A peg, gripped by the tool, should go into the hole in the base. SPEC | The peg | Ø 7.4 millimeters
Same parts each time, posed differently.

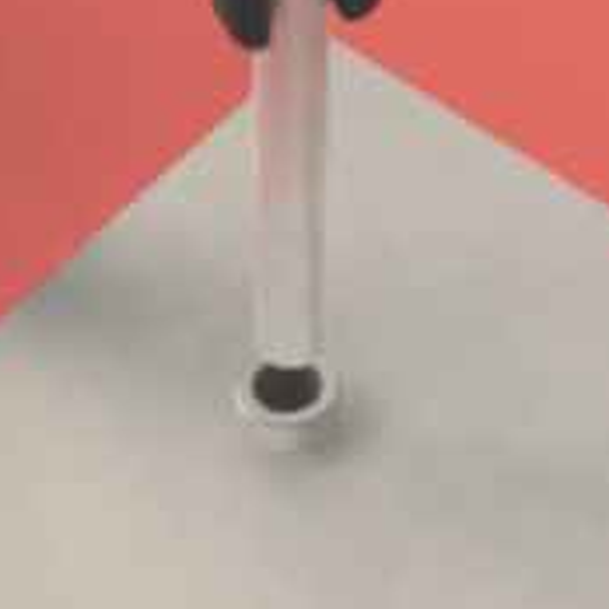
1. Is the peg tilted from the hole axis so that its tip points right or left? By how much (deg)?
Left, 2.0 degrees
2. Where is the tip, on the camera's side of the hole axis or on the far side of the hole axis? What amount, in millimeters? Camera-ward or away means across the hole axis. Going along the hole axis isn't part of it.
Camera's side, 3.5 mm
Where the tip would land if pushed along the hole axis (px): (295, 410)

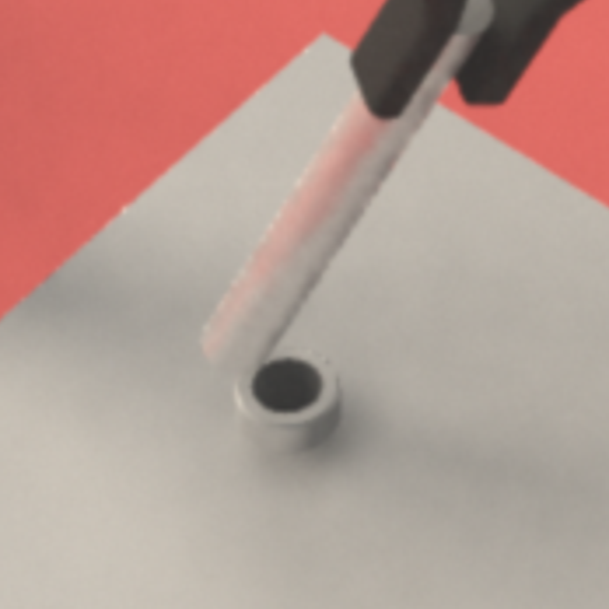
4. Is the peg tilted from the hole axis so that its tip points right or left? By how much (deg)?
Left, 20.2 degrees
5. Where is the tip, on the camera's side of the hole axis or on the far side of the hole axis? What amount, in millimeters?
Camera's side, 0.8 mm
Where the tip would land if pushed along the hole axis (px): (238, 395)

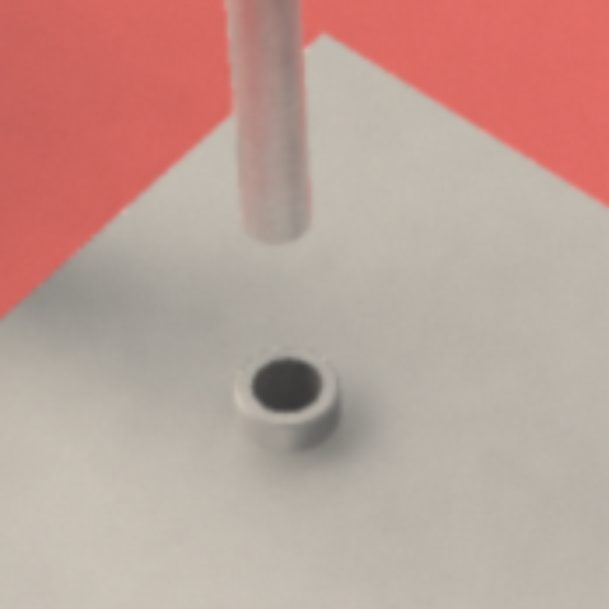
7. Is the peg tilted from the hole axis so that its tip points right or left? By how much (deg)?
0.0 degrees
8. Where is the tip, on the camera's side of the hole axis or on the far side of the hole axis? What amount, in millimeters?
0.0 mm
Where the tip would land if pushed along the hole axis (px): (287, 385)

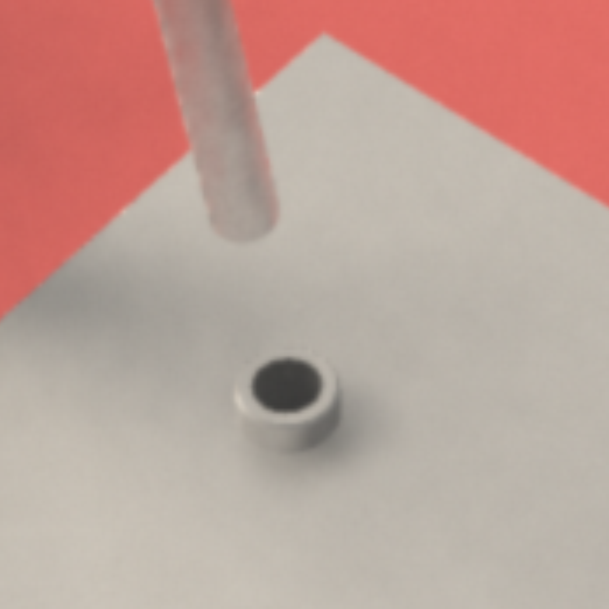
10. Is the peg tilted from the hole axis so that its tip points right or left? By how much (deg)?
Right, 5.7 degrees
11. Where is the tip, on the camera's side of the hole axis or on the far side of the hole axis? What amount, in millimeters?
Camera's side, 3.3 mm
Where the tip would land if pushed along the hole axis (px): (258, 411)

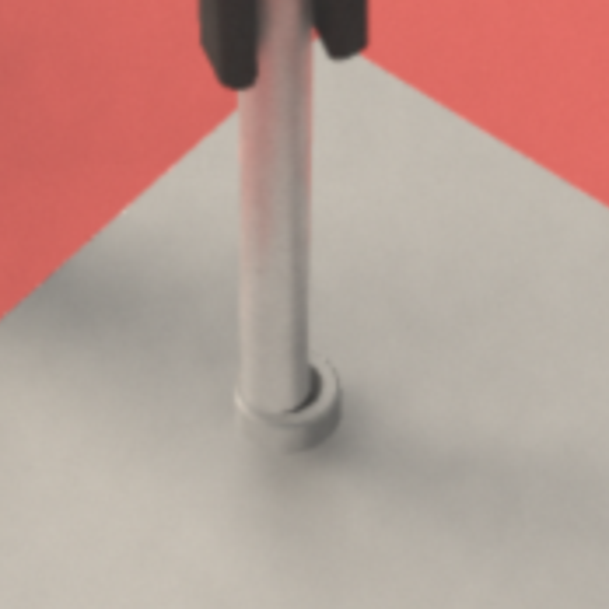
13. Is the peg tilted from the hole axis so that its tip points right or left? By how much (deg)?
Left, 2.2 degrees
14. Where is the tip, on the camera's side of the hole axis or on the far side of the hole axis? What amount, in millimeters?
Camera's side, 3.2 mm
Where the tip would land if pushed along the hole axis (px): (277, 410)
